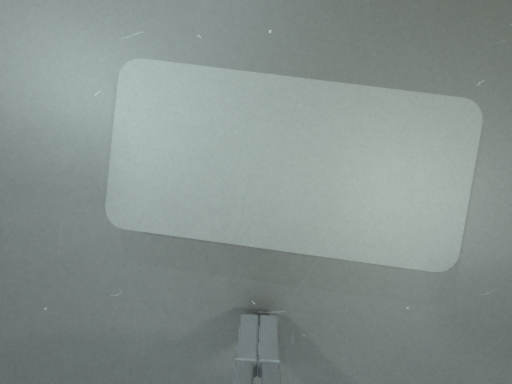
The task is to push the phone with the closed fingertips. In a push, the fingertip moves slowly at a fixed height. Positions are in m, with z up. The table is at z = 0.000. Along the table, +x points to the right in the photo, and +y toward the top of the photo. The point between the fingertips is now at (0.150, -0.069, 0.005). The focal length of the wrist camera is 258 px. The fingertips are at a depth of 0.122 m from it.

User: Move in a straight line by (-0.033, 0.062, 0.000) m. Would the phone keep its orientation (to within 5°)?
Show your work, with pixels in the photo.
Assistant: The push goes from (259, 322) to (188, 192).
In the photo, it goes mostly up.
The center of mass is at (287, 166).
The push's line passes left of the center of mass.
Pushing up, left of the center of mass, turns it clockwise.
Answer: No

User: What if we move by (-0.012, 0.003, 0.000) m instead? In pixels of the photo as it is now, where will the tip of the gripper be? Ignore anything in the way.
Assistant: (233, 315)

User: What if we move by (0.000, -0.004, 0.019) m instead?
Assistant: (258, 358)
